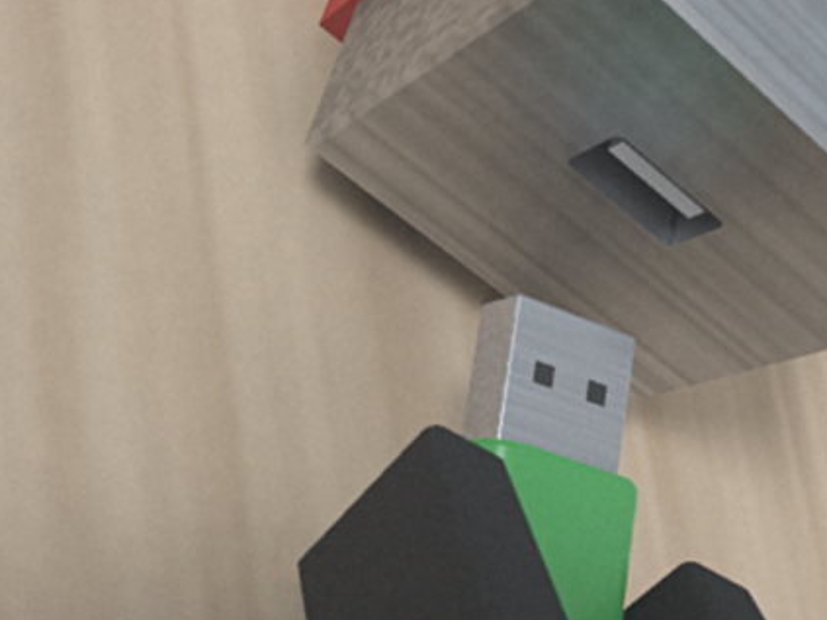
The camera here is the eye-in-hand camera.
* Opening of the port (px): (645, 193)
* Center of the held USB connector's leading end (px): (558, 320)
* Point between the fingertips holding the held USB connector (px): (521, 576)
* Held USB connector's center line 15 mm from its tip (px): (532, 501)
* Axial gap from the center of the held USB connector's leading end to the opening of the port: 9 mm
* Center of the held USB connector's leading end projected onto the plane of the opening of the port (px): (581, 230)
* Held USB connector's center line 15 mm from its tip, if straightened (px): (519, 481)
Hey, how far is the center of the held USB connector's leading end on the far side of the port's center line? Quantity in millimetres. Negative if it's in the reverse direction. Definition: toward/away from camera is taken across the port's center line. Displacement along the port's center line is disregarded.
6
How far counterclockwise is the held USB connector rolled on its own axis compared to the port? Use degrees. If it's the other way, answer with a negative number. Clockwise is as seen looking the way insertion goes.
4
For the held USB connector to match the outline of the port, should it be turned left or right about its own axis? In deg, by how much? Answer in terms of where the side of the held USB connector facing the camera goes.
Right, 4°
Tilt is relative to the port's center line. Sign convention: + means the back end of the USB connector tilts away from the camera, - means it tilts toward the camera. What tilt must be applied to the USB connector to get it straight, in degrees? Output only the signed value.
-15
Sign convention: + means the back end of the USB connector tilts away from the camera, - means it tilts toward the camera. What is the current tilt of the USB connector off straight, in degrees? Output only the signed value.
+15
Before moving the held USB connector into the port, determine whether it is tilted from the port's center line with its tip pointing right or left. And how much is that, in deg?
Left, 5°
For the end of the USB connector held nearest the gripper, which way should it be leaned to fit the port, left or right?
left
